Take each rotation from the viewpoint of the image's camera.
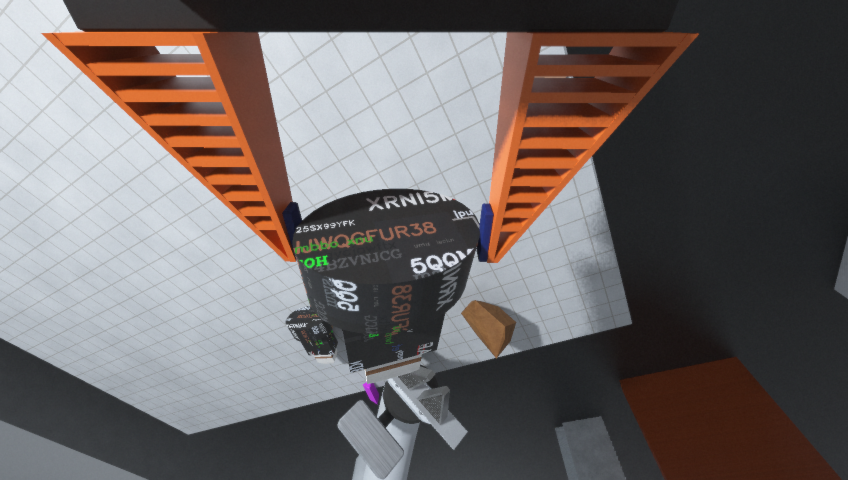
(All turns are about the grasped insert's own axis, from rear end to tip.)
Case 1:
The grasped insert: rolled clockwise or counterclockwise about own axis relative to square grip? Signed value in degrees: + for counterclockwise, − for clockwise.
18.4
